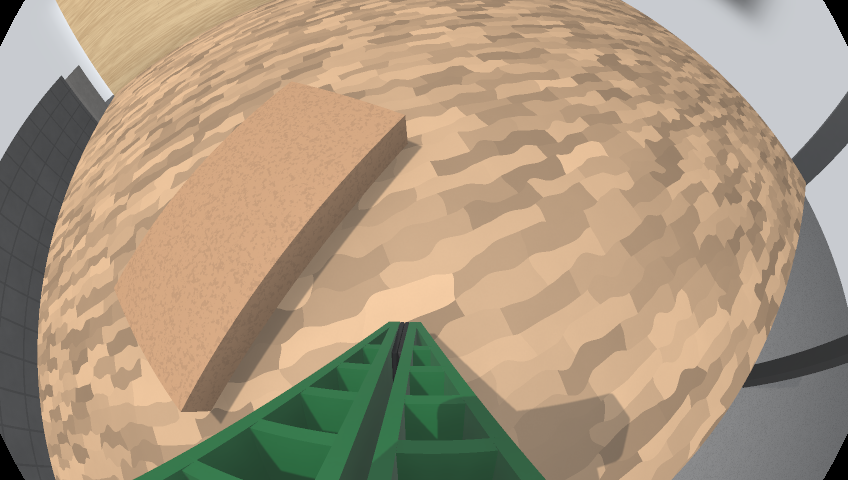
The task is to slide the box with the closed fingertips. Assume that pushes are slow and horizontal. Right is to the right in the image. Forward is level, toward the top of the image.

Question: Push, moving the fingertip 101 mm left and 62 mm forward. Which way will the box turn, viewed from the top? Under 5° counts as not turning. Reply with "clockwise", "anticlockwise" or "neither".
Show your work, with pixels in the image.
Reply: The push goes from [405, 339] to [235, 214].
In the image, it goes mostly left.
The center of mass is at [238, 214].
The push's line passes through the center of mass.
Pushing left, through the center of mass, slides it with almost no turn.
Answer: neither

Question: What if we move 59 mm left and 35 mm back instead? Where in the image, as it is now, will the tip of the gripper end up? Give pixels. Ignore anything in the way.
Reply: [270, 406]
